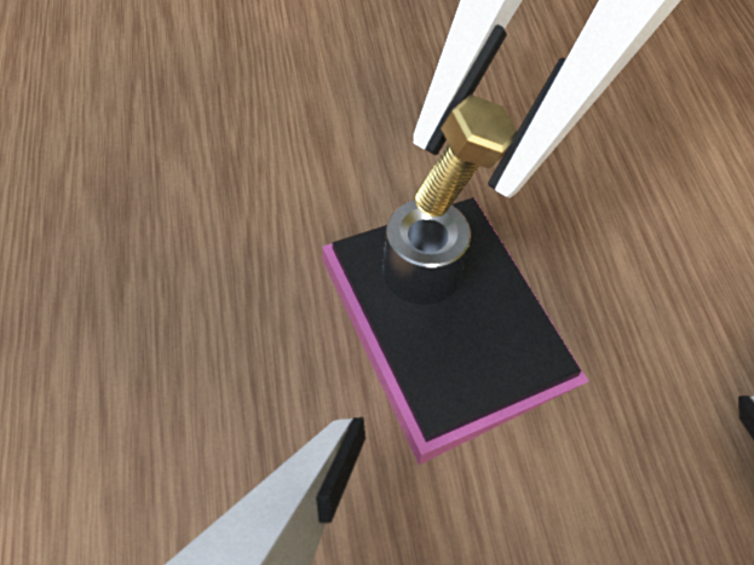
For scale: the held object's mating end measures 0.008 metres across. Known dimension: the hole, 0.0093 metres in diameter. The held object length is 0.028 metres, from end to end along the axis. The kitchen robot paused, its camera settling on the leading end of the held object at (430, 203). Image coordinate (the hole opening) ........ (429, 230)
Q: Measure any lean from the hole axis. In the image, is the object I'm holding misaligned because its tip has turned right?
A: No
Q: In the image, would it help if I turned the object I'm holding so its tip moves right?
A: Yes
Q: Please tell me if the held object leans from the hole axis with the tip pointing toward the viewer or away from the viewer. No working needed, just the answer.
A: Toward
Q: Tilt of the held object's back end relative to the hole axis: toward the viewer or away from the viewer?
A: Away
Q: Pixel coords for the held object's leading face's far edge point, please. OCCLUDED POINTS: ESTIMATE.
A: (432, 190)
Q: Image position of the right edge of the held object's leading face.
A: (446, 209)
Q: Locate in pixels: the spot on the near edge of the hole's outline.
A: (426, 247)
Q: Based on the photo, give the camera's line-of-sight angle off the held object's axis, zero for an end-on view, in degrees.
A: 43°
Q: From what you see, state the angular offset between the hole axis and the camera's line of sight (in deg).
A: 37°
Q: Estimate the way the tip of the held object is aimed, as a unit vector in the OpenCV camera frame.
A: [-0.42, 0.57, 0.70]
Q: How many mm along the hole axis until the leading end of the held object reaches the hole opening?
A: 9.6 mm
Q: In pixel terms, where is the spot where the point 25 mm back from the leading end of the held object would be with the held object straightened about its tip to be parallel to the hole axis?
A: (443, 124)
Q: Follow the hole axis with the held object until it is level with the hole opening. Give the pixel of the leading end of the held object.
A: (426, 229)
